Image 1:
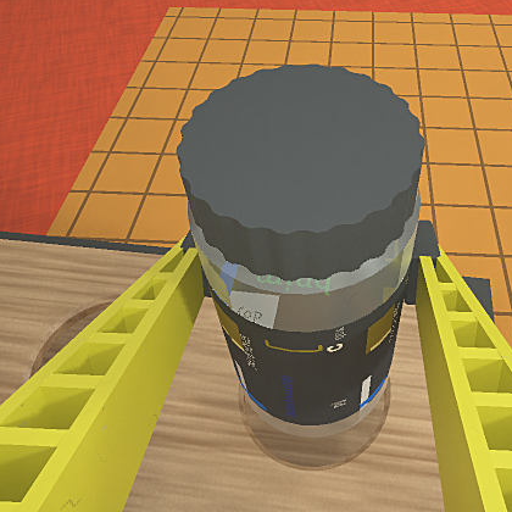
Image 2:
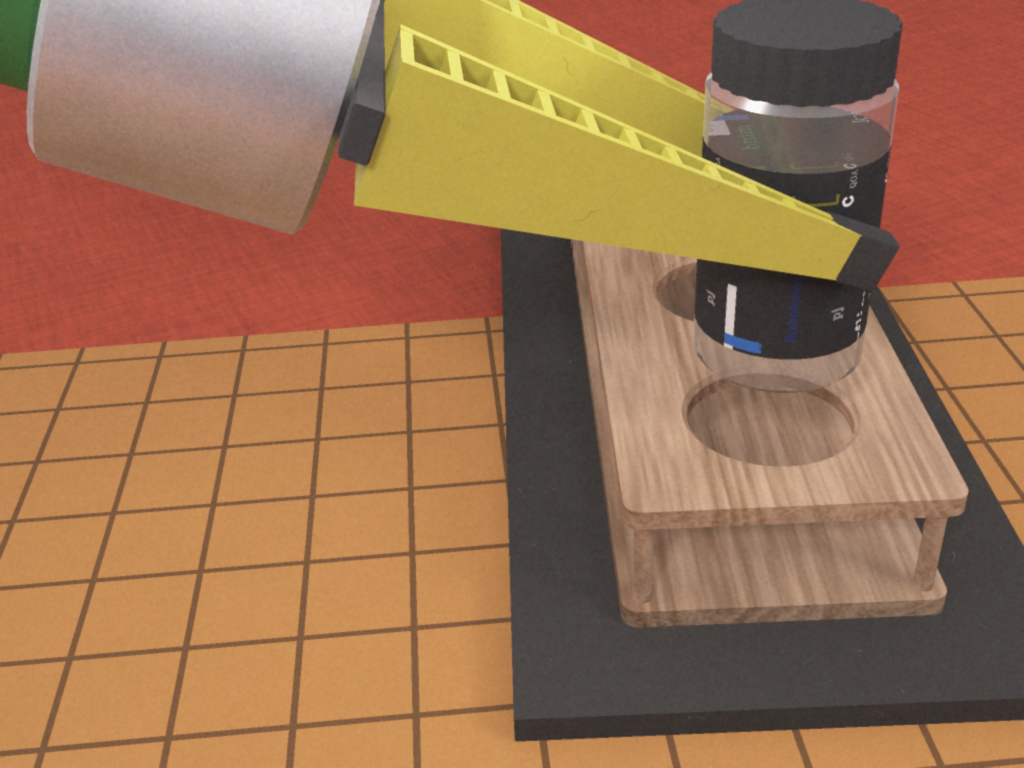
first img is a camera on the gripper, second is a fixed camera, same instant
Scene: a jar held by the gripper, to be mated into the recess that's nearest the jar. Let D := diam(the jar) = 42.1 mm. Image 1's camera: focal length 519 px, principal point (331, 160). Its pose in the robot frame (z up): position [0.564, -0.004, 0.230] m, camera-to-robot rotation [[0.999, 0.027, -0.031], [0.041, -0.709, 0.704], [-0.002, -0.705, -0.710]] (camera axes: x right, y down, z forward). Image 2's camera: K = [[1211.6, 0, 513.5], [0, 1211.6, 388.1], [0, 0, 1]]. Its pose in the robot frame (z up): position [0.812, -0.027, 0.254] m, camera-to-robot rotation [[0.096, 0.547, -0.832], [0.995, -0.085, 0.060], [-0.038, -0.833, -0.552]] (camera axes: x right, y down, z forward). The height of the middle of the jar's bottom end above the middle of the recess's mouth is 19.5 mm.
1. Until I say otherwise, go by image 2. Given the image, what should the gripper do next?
It's lined up and straight, so push it straight in.
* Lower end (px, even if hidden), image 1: (314, 358)
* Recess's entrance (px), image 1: (314, 385)
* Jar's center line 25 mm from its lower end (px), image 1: (311, 314)
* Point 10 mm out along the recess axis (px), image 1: (313, 371)
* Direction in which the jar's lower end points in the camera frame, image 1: [0.00, 0.70, 0.71]
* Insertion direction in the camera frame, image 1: [0.00, 0.70, 0.71]
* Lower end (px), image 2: (776, 351)
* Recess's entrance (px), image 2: (770, 413)
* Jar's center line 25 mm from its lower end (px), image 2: (784, 264)
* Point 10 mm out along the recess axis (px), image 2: (773, 381)
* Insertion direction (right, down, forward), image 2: [0.04, 0.83, 0.55]
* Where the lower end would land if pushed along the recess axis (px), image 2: (770, 414)
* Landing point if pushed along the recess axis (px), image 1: (316, 385)
